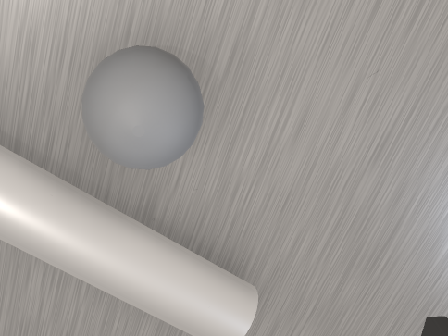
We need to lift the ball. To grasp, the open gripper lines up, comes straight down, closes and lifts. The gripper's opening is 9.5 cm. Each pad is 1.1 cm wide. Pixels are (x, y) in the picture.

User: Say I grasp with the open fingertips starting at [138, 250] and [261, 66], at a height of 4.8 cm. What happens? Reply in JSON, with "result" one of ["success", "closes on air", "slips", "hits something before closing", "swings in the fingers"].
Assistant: {"result": "closes on air"}
